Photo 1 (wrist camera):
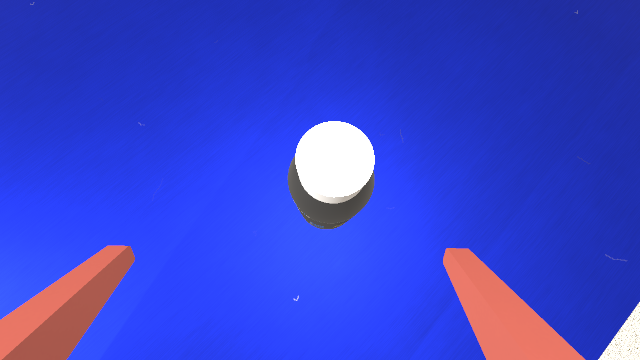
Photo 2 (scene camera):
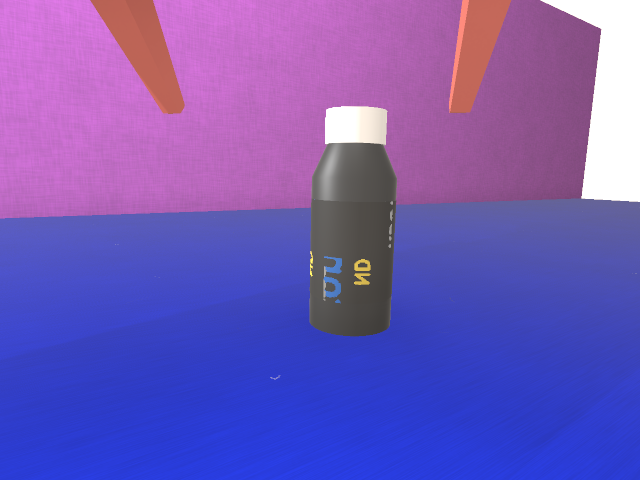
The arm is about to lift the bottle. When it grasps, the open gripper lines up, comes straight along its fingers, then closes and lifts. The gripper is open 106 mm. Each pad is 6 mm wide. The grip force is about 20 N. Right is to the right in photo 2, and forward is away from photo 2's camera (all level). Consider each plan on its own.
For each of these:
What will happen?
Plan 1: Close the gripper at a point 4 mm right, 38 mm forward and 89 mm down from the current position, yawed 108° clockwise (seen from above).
A finger catches its edge, and pushes it aside.
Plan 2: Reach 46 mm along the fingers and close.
It's held firmly, and lifts cleanly.
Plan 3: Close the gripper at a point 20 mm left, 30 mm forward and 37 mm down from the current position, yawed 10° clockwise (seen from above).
A finger hits the bottle on the way in.
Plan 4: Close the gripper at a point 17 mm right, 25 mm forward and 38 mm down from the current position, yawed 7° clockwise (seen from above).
It's held firmly, and lifts cleanly.
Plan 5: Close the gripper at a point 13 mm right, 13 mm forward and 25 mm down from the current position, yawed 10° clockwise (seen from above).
It slips out as the fingers close.
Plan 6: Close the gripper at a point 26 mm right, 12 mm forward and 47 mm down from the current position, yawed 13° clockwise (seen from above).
It slips out as the fingers close.
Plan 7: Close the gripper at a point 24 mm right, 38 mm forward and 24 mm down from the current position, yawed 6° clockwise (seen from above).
It's held firmly, and lifts cleanly.
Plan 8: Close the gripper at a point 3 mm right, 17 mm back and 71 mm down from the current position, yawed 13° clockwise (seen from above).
The fingers miss it, and close on air.
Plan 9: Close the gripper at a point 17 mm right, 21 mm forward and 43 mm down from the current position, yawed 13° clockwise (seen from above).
It's held firmly, and lifts cleanly.
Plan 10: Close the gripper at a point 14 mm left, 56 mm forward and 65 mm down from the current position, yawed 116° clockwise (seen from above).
The fingers miss it, and close on air.
